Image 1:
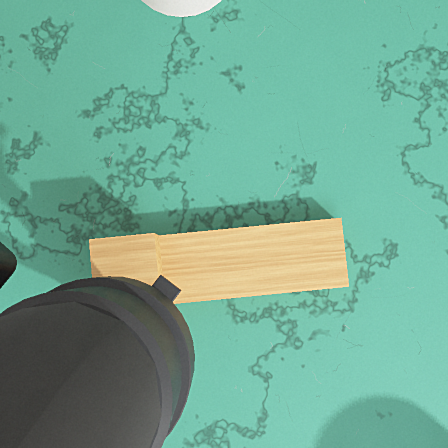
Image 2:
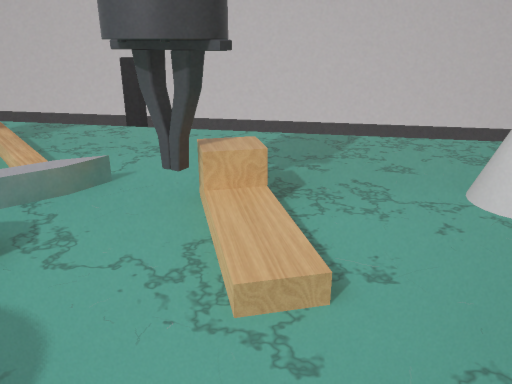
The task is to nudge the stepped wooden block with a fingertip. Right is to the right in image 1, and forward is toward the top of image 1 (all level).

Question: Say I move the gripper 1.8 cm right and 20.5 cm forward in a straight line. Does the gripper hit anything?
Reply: Yes.
